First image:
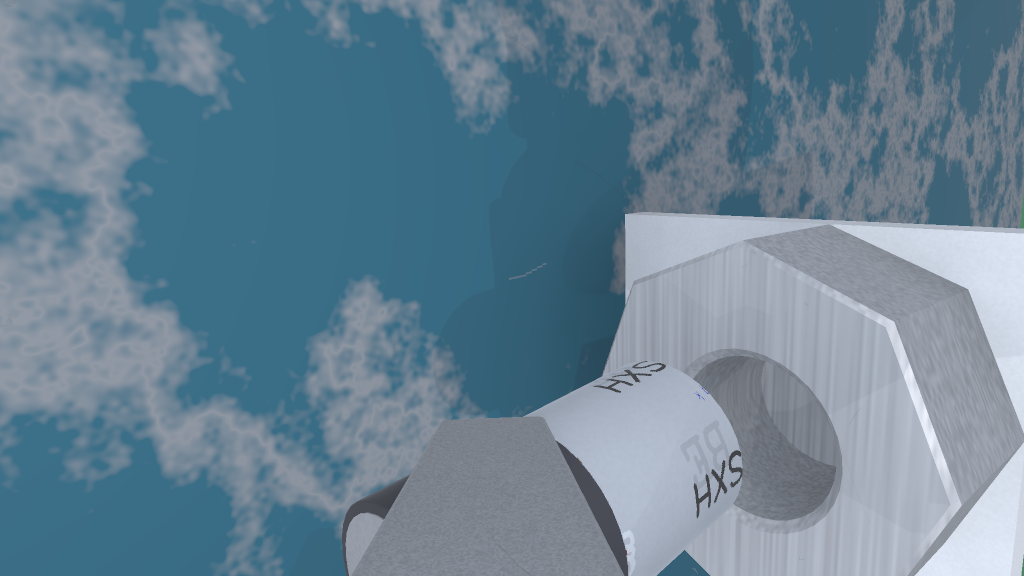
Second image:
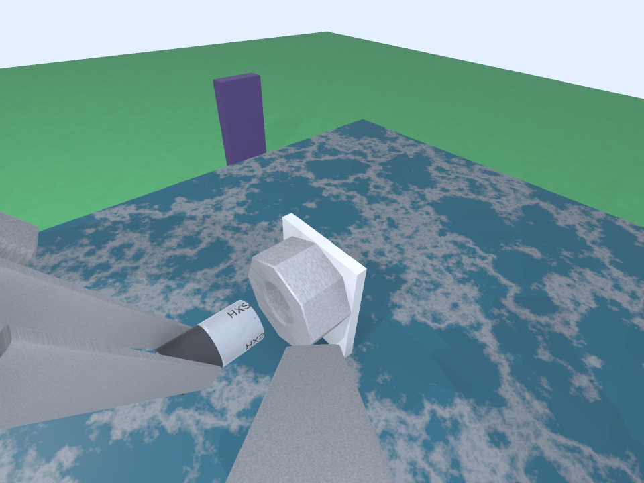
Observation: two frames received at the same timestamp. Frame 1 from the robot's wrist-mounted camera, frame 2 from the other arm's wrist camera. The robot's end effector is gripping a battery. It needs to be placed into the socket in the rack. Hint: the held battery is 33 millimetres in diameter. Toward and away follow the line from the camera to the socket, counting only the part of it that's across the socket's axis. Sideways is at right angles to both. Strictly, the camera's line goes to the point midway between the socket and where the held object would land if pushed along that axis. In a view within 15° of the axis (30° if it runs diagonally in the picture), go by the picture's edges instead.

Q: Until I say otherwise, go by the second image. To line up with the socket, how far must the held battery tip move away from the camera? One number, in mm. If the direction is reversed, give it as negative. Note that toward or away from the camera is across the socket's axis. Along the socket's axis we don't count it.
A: -6.9
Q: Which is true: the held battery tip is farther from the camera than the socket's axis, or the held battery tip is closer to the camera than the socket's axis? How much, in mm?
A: Farther, 6.9 mm
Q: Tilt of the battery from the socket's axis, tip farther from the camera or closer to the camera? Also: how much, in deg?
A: Farther, 6°
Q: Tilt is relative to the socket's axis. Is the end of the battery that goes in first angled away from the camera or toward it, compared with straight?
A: away
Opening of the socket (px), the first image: (746, 440)
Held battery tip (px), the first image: (664, 440)
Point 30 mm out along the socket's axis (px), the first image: (654, 488)
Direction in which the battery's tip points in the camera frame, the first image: [0.73, -0.22, 0.65]
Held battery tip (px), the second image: (250, 319)
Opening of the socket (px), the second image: (277, 304)
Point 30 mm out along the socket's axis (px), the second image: (242, 326)
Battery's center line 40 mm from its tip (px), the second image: (199, 352)
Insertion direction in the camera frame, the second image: [0.75, -0.41, 0.52]
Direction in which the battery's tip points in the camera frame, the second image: [0.69, -0.39, 0.61]
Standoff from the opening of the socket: 20.9 mm
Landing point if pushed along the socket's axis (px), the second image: (274, 304)
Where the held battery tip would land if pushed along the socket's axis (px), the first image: (725, 412)
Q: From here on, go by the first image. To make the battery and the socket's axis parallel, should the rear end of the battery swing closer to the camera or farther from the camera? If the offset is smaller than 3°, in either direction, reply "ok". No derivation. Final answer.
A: ok
